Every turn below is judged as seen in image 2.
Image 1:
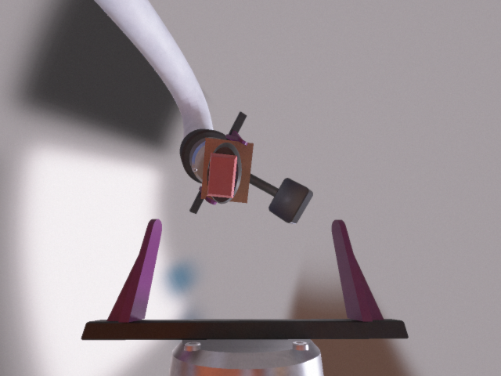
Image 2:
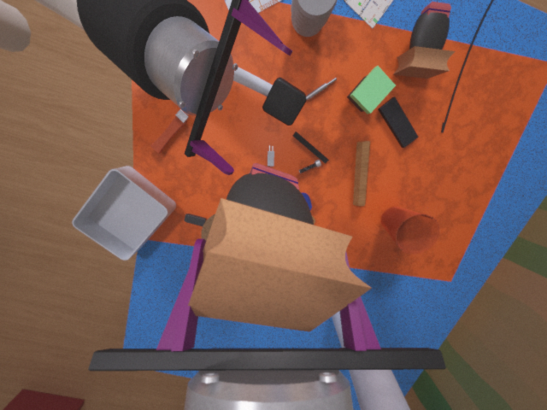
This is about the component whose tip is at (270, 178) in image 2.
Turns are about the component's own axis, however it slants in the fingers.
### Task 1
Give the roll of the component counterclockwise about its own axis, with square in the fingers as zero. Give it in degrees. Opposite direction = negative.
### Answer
-22
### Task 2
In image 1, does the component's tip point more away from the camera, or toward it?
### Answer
toward
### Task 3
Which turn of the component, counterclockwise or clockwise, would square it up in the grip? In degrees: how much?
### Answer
22° counterclockwise
